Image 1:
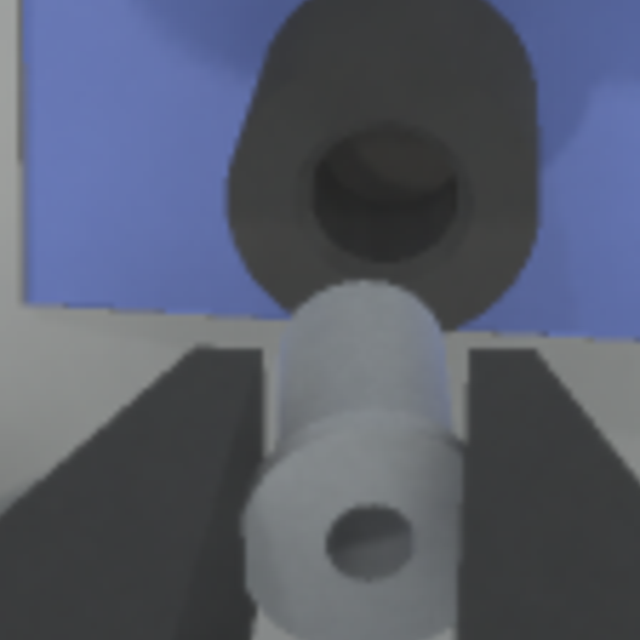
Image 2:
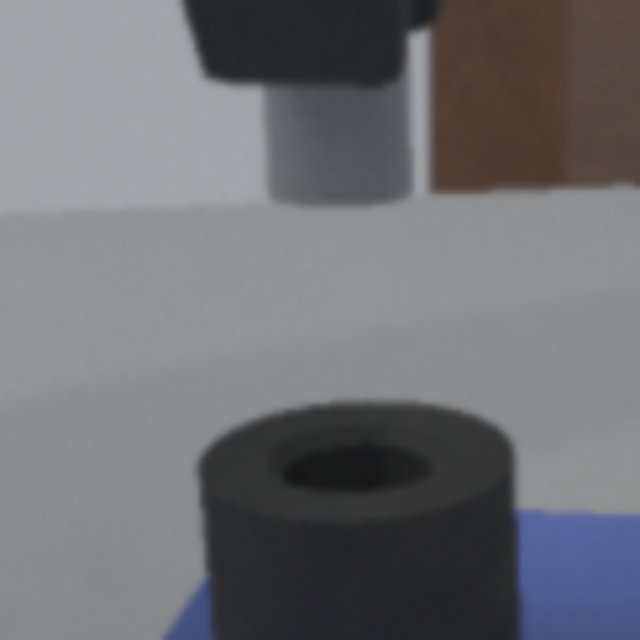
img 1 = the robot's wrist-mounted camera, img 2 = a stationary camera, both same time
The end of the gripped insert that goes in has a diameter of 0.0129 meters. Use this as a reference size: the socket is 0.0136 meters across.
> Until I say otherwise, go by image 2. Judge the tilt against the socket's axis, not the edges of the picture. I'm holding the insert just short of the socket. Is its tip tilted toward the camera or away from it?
Toward the camera.

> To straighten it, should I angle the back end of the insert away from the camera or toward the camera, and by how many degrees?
Toward the camera, 6 degrees

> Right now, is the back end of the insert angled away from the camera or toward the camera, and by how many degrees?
Away from the camera, 6 degrees
